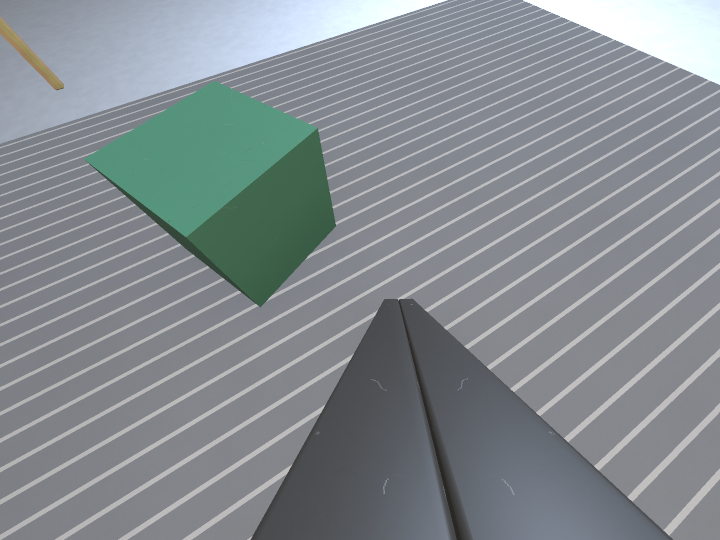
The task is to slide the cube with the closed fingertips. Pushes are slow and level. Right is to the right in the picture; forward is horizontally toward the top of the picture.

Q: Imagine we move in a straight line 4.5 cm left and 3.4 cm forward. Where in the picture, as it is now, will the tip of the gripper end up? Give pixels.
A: (281, 237)

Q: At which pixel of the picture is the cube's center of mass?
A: (238, 200)

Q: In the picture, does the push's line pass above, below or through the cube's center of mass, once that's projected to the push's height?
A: Through it

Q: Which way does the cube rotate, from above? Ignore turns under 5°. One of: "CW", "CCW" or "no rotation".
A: no rotation
